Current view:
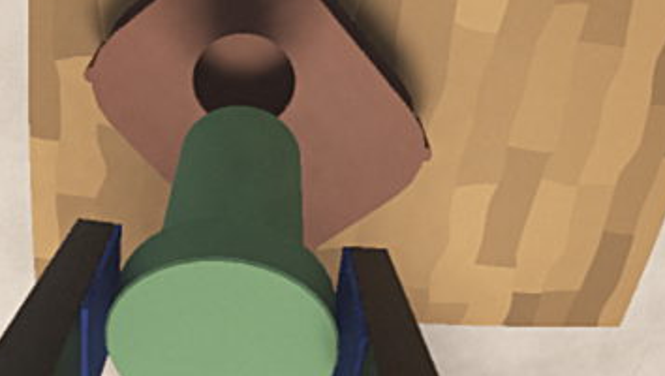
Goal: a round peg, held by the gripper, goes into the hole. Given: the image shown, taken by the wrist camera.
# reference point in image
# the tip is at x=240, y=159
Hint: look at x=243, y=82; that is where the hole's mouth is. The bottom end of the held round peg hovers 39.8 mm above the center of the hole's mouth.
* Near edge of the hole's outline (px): x=248, y=34
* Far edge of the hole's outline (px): x=239, y=128
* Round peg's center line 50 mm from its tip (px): x=227, y=291
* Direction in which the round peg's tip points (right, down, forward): [0.02, -0.34, 0.94]
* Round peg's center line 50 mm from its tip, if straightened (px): x=228, y=292
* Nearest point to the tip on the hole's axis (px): x=236, y=151
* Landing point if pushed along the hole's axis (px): x=247, y=90
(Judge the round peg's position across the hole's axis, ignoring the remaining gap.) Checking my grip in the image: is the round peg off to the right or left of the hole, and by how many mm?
Right, 1.2 mm
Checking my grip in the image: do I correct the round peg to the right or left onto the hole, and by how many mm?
Left, 1.2 mm
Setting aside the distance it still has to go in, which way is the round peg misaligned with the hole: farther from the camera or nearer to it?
Farther
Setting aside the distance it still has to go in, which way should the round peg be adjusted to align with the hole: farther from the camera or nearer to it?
Nearer
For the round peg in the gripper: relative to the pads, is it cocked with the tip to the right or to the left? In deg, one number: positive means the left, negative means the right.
0
